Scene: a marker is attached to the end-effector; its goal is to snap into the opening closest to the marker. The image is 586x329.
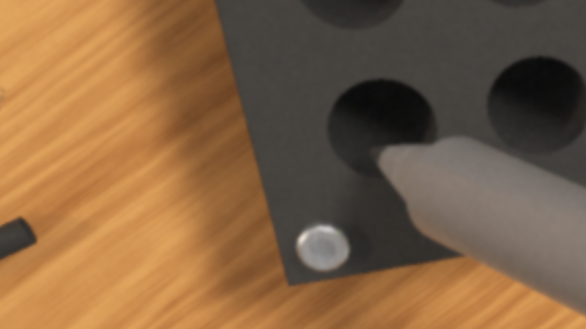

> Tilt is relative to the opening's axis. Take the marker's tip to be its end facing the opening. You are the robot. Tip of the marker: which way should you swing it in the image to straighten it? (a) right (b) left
a
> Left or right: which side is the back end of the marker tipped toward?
Right
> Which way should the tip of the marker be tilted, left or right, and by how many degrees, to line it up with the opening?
Right, 29 degrees
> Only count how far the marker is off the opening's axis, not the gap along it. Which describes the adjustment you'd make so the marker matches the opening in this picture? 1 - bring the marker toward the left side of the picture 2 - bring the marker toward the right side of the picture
2
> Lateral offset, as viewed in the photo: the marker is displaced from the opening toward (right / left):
Left
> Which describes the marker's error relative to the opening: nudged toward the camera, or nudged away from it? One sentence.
It's nudged away from the camera.
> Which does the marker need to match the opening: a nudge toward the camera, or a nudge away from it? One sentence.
It needs a nudge toward the camera.
